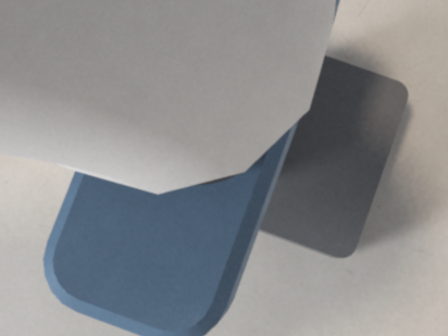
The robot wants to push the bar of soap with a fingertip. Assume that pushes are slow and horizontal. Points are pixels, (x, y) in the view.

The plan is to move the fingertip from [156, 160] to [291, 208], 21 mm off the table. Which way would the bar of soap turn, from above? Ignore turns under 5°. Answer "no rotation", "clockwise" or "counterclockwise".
counterclockwise

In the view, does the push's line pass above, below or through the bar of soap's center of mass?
Below it

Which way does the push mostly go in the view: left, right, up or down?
right
